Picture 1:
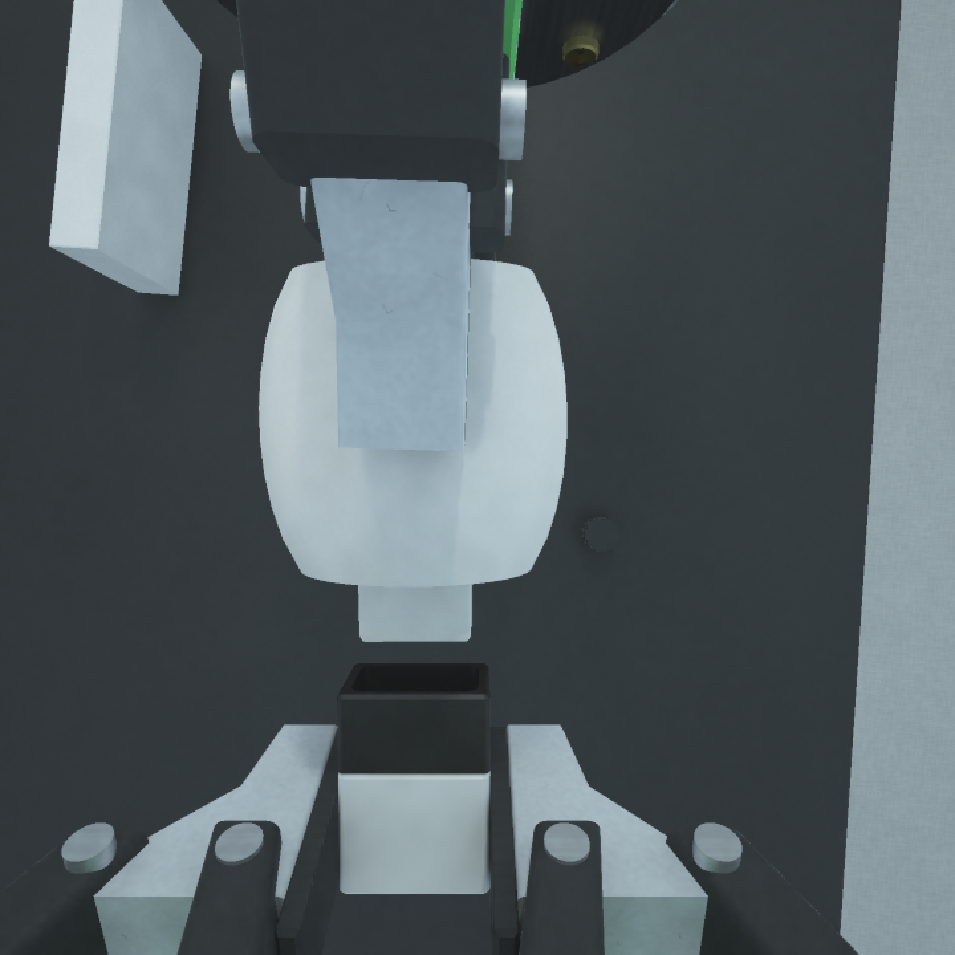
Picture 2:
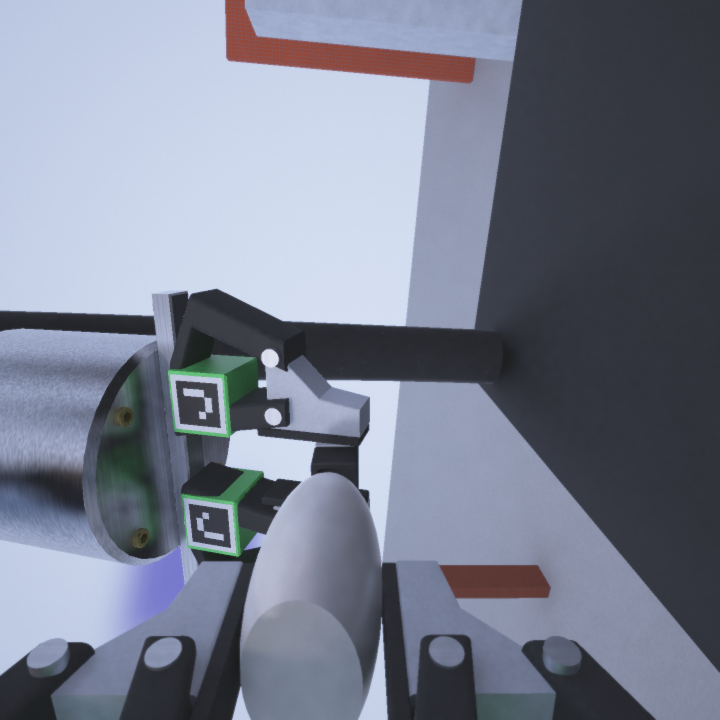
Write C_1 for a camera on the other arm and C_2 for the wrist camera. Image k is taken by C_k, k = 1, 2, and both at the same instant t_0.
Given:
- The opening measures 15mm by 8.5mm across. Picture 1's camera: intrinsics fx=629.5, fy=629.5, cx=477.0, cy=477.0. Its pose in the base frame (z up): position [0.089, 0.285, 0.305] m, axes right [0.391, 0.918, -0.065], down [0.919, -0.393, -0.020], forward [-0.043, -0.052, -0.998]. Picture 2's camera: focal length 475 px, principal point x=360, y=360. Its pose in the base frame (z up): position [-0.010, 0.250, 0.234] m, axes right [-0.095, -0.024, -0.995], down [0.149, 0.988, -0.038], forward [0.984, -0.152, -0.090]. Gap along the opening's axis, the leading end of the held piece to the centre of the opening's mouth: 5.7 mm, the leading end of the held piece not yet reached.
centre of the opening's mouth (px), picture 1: x=417, y=677
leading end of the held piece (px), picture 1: x=417, y=632
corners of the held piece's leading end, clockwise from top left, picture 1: x=370, y=623, x=468, y=623, x=468, y=641, x=361, y=641
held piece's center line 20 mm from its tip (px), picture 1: x=415, y=470
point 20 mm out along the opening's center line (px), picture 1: x=416, y=516
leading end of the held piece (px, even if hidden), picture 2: x=334, y=511
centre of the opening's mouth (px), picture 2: x=335, y=497
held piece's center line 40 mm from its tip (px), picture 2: x=304, y=667
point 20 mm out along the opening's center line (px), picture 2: x=329, y=552
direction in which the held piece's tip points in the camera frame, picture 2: [0.05, -0.25, 0.97]
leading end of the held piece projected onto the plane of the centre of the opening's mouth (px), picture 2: x=335, y=497
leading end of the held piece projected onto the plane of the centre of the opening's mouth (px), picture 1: x=417, y=677

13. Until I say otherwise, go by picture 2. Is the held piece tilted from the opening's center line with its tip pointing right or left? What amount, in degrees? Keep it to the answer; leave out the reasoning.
right, 3 degrees

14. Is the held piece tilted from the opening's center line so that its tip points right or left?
right

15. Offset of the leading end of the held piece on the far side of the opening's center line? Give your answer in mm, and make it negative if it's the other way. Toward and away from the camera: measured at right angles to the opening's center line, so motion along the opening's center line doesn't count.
0

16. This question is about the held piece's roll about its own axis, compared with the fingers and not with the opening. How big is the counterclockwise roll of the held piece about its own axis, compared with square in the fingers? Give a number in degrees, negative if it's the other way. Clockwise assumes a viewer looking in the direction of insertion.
0

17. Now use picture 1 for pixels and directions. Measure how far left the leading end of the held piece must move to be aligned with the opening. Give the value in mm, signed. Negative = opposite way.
0
